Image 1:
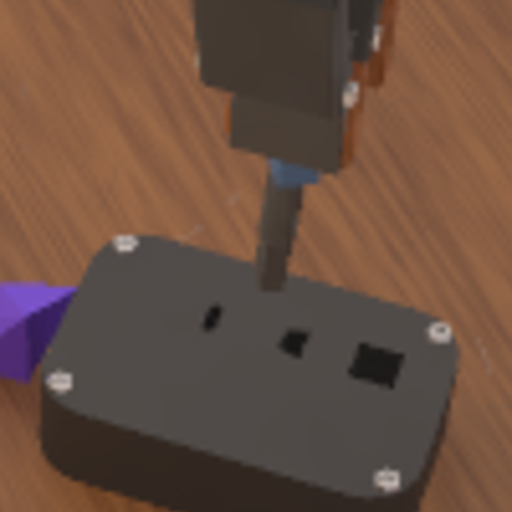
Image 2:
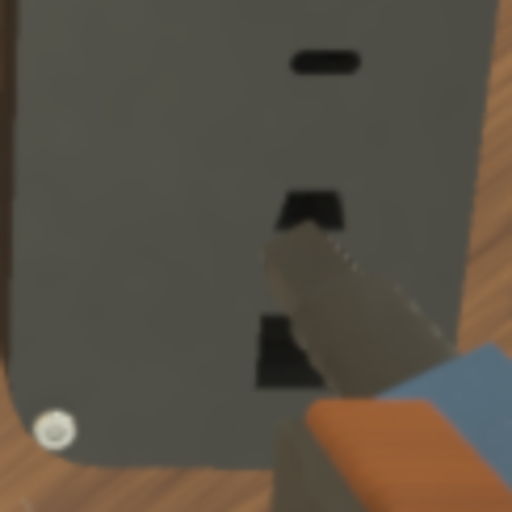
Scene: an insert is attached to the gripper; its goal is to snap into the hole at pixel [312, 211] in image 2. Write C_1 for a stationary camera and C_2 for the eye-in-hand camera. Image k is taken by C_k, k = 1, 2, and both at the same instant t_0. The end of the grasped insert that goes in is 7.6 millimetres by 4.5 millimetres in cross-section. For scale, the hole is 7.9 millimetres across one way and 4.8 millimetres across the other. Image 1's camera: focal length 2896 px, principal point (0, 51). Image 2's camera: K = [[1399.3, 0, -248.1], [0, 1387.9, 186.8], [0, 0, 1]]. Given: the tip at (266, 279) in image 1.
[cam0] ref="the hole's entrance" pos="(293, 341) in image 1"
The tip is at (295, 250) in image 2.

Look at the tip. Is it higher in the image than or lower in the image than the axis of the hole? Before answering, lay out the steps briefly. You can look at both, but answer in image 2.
Tip at (295, 250), hole at (312, 211)
Gap along the axis ≈ 27.6 mm
Pushed straight in, it lands at (221, 171)
Its miss has a component of 38.2 px toward the top of the picture
Scale that way ≈ 8.44 px/mm
Offset = 38.2 / 8.44 = 4.5 mm
Final answer: higher
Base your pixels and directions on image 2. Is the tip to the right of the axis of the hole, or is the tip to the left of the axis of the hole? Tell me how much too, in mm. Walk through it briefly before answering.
Tip at (295, 250), hole at (312, 211)
Gap along the axis ≈ 27.6 mm
Pushed straight in, it lands at (221, 171)
Its miss has a component of 94.5 px left
Scale that way ≈ 9.02 px/mm
Offset = 94.5 / 9.02 = 10.5 mm
Final answer: left, 10.5 mm
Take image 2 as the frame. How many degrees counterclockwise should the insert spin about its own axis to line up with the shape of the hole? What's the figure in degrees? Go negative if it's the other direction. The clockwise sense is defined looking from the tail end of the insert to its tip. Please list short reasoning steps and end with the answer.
Across its tip, its midline runs from (258, 269) to (331, 231)
Matched to the hole, that would run from (254, 251) to (335, 250)
So it's rolled about 31° counterclockwise
Final answer: -31
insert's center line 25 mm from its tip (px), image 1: (283, 192)
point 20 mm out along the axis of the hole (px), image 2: (374, 271)
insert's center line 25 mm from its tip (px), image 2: (392, 370)
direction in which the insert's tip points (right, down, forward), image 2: [0.06, -0.33, 0.94]
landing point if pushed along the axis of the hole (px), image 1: (256, 371)
